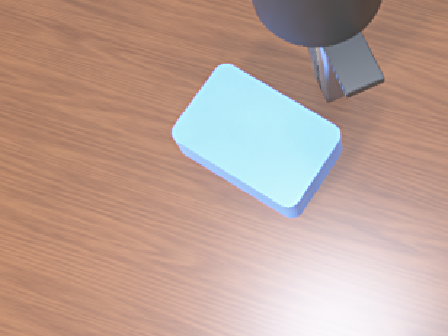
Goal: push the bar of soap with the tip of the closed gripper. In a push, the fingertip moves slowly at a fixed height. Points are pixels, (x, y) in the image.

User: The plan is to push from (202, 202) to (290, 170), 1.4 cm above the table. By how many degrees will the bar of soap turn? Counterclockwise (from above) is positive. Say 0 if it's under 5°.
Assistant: 32
